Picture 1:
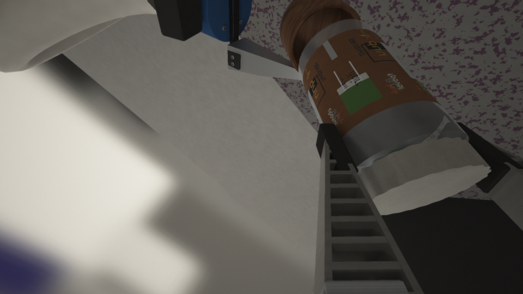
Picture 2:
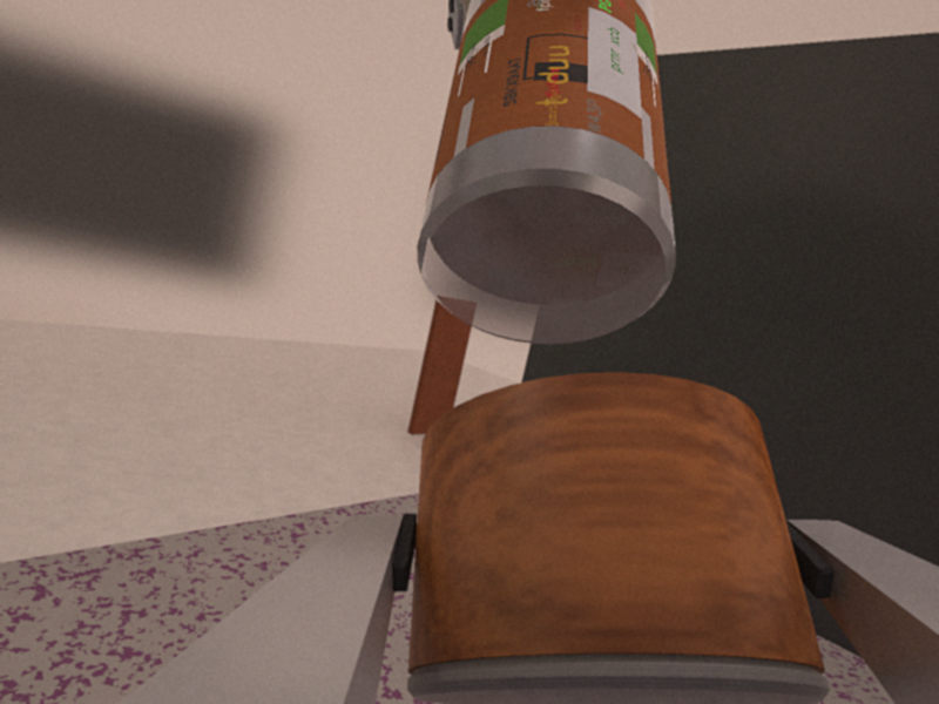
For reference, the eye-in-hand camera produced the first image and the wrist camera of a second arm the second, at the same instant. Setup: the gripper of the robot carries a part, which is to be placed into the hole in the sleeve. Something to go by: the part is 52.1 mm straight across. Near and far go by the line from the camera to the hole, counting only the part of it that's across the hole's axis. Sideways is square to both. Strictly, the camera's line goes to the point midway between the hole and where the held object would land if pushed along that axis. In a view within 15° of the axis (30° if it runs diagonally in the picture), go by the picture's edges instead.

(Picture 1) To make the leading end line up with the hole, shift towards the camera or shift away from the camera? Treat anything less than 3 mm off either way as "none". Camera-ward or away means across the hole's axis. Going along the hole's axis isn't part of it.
away

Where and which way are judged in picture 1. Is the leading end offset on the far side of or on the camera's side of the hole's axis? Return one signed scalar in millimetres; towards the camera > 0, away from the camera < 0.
11.0

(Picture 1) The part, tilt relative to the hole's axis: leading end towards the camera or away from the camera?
towards

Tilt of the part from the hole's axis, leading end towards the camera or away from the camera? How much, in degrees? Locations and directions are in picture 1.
4.3° towards

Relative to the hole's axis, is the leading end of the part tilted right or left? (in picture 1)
right

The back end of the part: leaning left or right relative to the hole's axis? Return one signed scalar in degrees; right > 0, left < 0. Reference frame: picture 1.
-3.7

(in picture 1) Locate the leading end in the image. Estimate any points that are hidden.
(334, 57)

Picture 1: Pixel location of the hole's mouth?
(325, 45)

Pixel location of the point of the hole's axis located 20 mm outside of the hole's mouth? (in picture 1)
(334, 57)

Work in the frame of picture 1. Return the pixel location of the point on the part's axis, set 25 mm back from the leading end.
(349, 80)

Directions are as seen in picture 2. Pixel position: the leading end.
(541, 277)

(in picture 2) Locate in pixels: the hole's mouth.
(584, 455)

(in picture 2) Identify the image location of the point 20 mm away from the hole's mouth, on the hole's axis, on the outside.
(575, 362)

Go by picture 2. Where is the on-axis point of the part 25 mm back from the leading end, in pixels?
(547, 192)

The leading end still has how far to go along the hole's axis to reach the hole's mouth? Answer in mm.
35.0 mm

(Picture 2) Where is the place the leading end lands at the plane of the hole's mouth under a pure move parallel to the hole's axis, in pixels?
(551, 435)

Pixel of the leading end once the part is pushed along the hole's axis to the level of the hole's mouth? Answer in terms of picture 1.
(318, 36)
